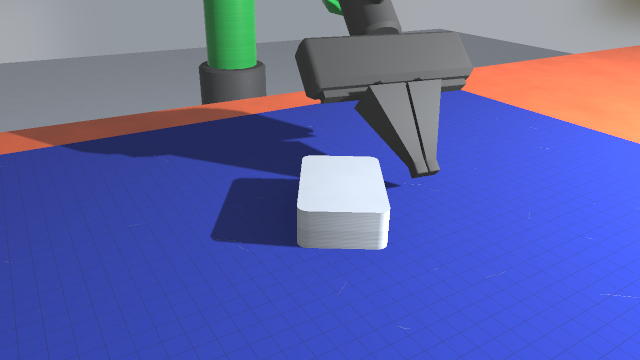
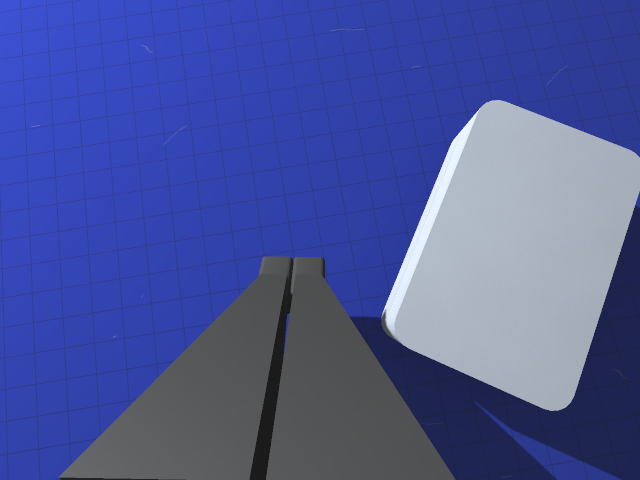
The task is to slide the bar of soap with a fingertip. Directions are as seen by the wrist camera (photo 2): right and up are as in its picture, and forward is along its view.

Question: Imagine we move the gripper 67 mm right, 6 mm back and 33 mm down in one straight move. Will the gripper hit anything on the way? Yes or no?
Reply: Yes

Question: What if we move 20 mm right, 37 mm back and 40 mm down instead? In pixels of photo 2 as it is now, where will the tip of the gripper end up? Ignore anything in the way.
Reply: [371, 452]

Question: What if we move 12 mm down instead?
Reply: [294, 302]
